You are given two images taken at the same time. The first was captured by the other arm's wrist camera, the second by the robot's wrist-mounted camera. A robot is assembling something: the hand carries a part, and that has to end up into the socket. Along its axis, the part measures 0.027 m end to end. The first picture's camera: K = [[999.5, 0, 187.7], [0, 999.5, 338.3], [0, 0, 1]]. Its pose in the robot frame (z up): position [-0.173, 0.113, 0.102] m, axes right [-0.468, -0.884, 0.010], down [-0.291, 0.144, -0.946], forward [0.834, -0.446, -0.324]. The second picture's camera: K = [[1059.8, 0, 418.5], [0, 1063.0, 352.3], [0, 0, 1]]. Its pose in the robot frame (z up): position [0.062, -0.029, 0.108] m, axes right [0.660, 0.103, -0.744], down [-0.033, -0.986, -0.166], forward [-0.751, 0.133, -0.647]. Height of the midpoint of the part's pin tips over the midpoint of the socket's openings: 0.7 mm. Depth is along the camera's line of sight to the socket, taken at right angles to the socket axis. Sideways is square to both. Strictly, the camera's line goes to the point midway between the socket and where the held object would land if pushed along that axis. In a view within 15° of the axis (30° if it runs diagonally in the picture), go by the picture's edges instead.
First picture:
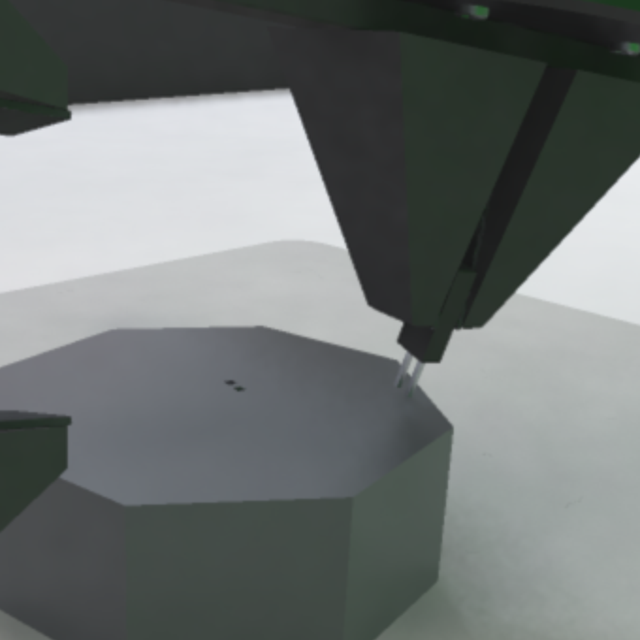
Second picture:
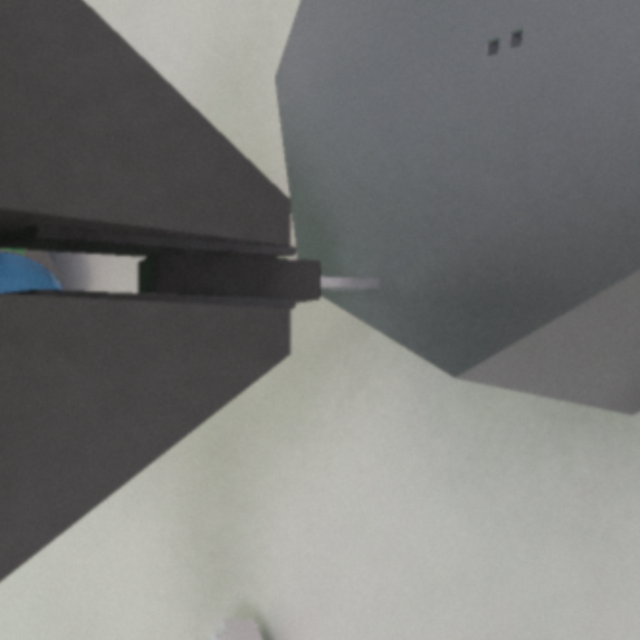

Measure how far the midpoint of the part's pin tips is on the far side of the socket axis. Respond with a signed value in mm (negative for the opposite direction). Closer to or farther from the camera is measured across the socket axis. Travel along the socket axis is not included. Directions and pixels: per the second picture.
+7
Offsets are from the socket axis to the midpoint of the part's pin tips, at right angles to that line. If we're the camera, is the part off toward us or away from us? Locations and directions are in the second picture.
away from us
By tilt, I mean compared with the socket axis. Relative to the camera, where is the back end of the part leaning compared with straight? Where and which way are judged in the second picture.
Away from the camera
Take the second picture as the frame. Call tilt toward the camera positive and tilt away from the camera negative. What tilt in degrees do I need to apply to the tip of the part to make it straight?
-8°
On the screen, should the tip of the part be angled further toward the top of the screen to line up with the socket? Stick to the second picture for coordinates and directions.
No
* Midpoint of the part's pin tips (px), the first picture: x=402, y=391
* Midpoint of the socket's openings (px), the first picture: x=235, y=385
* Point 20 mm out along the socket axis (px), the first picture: x=238, y=285
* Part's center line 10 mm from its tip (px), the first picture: x=420, y=344
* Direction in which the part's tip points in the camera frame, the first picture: [-0.25, 0.87, 0.42]
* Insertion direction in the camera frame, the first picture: [-0.01, 0.95, 0.32]
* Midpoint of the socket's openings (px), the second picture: x=503, y=43
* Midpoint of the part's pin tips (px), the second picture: x=370, y=284
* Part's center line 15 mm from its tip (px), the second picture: x=251, y=281
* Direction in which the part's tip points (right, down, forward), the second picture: [0.87, 0.00, 0.49]
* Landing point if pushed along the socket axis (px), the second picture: x=375, y=286
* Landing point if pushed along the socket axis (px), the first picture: x=402, y=394
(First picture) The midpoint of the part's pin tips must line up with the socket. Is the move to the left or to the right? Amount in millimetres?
Left, 32 mm
